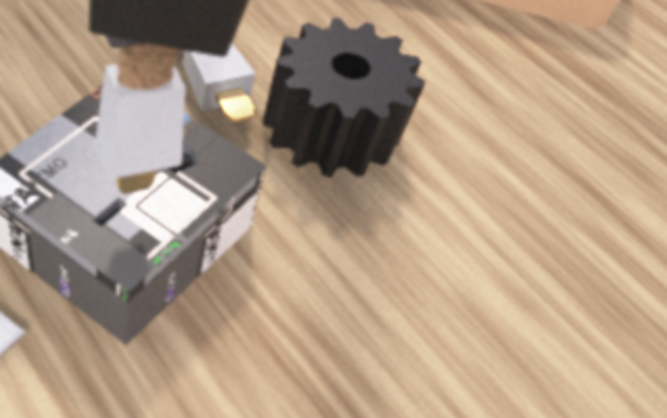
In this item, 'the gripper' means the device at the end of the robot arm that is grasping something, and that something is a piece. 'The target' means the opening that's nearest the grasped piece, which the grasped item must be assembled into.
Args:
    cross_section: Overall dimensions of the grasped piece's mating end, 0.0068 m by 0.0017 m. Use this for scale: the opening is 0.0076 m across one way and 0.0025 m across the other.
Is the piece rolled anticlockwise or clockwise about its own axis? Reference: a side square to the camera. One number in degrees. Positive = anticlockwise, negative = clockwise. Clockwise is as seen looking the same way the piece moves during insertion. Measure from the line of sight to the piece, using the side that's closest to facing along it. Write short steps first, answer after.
Across its leading end, its midline runs from (121,192) to (147,187)
Square to the camera, that would run from (121,188) to (147,191)
So it's rolled about 22° anticlockwise
Answer: 22

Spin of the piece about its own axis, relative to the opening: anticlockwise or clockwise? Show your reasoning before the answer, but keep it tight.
Across its leading end, its midline runs from (121,192) to (147,187)
Matched to the opening, that would run from (125,197) to (143,182)
So it's rolled about 30° clockwise
Answer: clockwise

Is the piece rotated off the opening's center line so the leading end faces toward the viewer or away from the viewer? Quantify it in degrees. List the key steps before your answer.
Leading end at (134,189)
30 mm back along its center line: (147,52)
If it were straight, that would be at (141,53)
The difference has a component of 0.7 px away from the viewer
At about 4.48 px/mm, that's 0.7 / 4.48 = 0.2 mm
Its top leans asin(0.2 / 30) = 0° that way
Answer: 0 deg

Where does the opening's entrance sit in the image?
(110,211)

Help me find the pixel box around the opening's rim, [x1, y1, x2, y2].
[92, 197, 128, 226]

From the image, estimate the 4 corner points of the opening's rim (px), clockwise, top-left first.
(92,219), (119,197), (128,203), (101,226)

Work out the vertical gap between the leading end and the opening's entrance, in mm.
7.5 mm

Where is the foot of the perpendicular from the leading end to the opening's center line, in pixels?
(110,184)

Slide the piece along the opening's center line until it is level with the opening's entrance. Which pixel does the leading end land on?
(133,216)

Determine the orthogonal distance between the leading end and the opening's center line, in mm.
4.5 mm
